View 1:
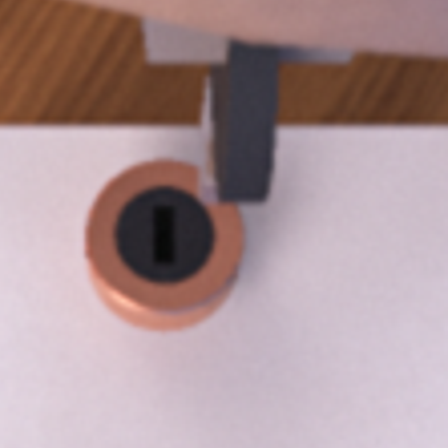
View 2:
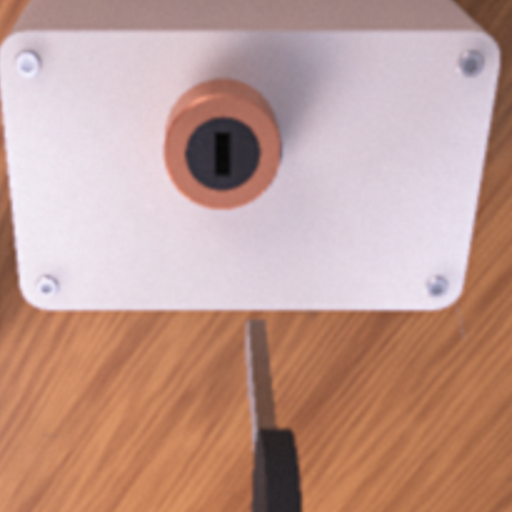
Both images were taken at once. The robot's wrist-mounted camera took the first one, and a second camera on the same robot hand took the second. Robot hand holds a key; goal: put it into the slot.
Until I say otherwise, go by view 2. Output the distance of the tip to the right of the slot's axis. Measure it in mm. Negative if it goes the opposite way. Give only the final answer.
+2.2

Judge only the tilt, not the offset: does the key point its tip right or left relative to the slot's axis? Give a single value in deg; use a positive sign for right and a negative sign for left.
+1

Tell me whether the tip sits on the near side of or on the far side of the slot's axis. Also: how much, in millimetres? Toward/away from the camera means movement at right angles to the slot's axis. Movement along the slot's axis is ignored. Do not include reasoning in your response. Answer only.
9.0 mm to the far side

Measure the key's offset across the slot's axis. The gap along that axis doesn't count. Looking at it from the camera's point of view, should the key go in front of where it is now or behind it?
front

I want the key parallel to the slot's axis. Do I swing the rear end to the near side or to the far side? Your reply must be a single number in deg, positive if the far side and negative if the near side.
-4

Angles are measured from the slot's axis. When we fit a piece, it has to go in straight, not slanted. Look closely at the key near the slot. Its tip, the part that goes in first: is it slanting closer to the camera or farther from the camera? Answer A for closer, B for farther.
A
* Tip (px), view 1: (210, 177)
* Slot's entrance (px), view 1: (164, 234)
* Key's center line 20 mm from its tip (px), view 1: (222, 122)
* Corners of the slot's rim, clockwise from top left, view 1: (153, 205), (175, 205), (176, 264), (154, 264)
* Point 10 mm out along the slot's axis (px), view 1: (166, 212)
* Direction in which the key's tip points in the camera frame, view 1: [0.00, 0.37, 0.93]
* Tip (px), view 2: (254, 331)
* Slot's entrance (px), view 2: (222, 154)
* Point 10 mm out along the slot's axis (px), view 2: (224, 173)
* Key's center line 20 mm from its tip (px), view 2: (261, 414)
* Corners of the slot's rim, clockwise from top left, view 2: (215, 132), (231, 132), (230, 176), (214, 176)
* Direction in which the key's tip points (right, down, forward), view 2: [0.00, -0.61, 0.79]
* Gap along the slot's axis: 50.4 mm
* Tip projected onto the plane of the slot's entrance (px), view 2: (239, 200)
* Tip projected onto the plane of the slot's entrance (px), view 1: (190, 298)

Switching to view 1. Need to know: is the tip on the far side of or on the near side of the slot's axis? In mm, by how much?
8.2 mm to the near side

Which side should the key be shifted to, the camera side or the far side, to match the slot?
The far side, 8.2 mm.
